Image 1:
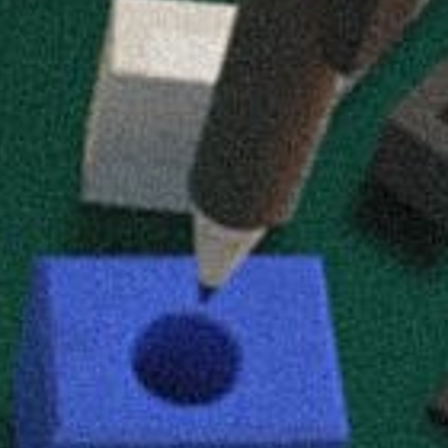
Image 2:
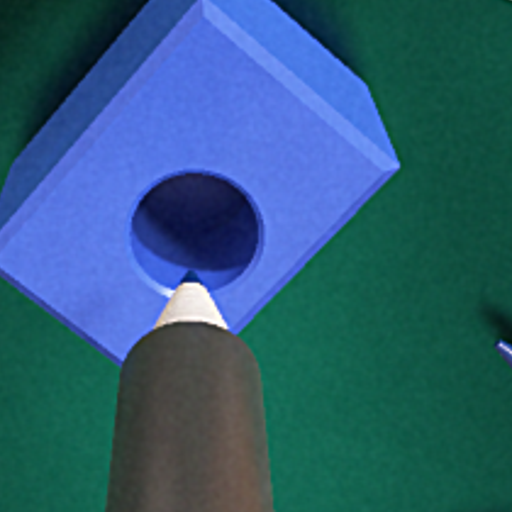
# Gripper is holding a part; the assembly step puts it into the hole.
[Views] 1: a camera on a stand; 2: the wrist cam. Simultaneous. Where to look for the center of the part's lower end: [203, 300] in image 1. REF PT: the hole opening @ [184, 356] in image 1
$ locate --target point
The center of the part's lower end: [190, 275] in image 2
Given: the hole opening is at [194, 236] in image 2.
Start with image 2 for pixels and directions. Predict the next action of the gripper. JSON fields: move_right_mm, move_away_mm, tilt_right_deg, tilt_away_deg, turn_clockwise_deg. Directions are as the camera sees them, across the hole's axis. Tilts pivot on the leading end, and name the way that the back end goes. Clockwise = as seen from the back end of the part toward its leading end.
{"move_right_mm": 0.4, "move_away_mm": 0.9, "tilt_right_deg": 0, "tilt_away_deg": 0, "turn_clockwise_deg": 0}
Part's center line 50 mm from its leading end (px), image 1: [266, 107]
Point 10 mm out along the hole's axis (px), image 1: [194, 325]
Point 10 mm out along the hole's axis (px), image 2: [194, 263]
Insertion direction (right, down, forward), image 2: [0.03, -0.43, 0.90]
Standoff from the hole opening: 16.3 mm
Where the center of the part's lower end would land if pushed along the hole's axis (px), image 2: [191, 231]
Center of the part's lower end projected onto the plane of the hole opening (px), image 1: [186, 352]
